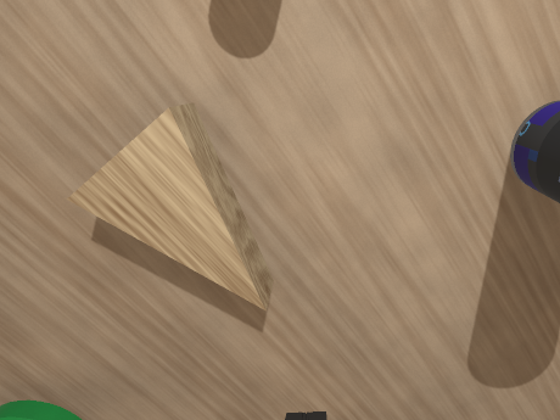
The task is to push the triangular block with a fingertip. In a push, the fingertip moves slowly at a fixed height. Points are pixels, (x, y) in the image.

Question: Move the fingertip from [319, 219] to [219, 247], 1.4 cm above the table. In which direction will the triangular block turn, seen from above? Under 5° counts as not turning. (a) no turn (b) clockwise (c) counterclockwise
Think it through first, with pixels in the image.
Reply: In the image, it goes mostly left.
The center of mass is at [184, 203]. Projected to the push's height, it's at [187, 200].
The push's line passes below the center of mass.
Pushing left, below the center of mass, turns it clockwise.
Answer: b
